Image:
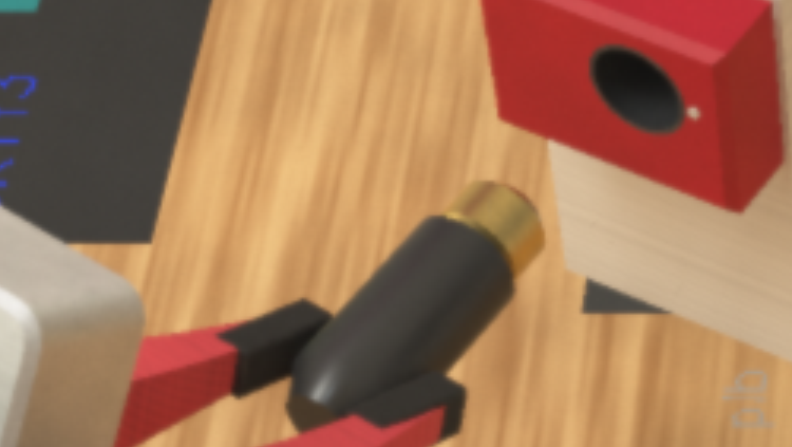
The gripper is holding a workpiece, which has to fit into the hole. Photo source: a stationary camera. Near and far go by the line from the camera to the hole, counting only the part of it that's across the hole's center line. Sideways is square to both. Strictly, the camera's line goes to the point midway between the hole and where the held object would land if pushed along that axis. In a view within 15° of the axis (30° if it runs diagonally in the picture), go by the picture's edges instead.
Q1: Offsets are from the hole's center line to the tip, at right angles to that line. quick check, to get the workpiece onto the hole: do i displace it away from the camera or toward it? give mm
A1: toward the camera, 12 mm
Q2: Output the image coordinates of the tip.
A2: (512, 209)
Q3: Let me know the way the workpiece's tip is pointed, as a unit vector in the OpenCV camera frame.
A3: [0.50, -0.65, 0.58]
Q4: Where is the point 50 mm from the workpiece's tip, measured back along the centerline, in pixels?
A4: (338, 403)
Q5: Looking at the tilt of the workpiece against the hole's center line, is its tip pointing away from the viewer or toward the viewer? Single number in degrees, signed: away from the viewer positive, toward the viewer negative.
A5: 0
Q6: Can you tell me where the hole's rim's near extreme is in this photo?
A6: (656, 67)
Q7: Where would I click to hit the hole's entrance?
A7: (636, 89)
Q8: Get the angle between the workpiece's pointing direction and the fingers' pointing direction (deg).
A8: 25°
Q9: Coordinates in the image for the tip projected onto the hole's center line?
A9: (549, 189)
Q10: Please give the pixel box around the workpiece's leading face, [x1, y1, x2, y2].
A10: [483, 182, 541, 236]
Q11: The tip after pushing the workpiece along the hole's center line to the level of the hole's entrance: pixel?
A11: (599, 110)
